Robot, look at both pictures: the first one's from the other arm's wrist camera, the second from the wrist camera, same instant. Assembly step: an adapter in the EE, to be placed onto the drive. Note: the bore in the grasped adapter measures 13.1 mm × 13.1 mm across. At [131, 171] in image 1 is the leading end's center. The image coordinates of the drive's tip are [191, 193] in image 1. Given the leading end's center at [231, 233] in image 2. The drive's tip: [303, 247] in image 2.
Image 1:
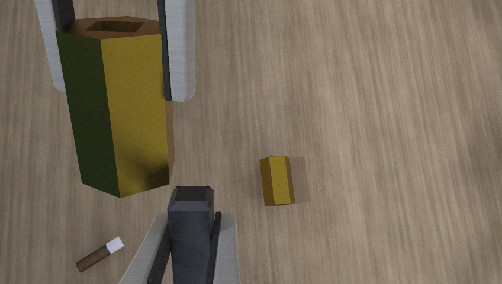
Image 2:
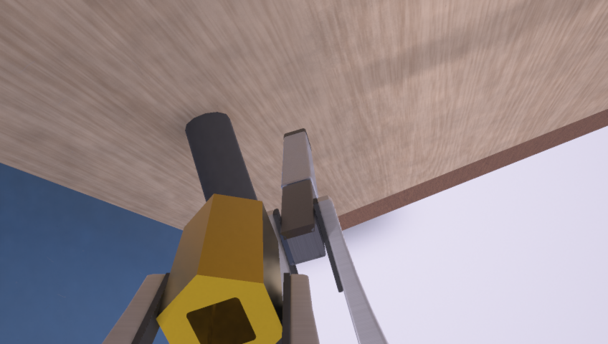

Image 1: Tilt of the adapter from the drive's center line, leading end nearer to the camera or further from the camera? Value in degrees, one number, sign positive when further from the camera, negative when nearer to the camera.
+5.1

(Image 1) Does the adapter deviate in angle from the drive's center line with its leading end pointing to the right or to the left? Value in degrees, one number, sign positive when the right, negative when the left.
-1.2

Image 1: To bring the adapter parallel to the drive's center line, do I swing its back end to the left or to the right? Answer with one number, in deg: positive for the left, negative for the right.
+1.2

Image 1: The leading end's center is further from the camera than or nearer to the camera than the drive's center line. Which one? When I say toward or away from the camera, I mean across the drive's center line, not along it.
Further

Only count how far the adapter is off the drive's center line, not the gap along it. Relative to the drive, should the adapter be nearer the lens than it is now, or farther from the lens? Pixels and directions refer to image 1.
Nearer
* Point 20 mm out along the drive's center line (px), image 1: [187, 130]
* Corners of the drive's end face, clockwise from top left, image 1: [175, 185], [209, 184], [207, 202], [170, 202]
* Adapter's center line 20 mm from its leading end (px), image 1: [125, 114]
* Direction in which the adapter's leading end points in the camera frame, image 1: [-0.04, 0.89, 0.46]
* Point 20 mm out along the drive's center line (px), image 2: [304, 277]
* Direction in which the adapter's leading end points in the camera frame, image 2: [-0.08, -0.36, 0.93]
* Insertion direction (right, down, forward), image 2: [-0.02, -0.29, 0.96]
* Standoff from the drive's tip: 1.4 mm
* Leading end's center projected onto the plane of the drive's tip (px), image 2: [232, 232]
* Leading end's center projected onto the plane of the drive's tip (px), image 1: [131, 175]

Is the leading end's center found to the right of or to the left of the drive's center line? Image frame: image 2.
Left

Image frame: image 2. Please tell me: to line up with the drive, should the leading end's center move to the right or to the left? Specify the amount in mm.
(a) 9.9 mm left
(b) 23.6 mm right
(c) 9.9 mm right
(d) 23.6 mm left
b
